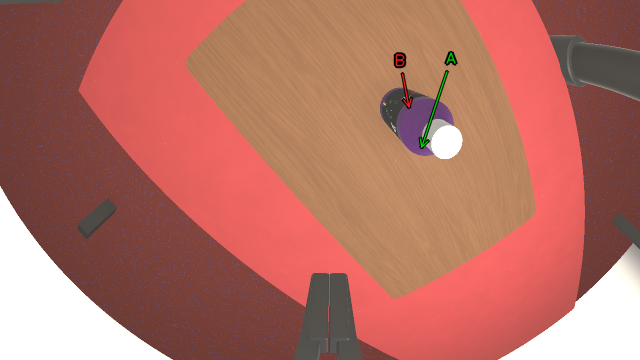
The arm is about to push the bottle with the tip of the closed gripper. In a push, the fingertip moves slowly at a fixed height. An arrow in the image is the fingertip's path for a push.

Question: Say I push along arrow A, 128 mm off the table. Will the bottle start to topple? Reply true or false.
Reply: true
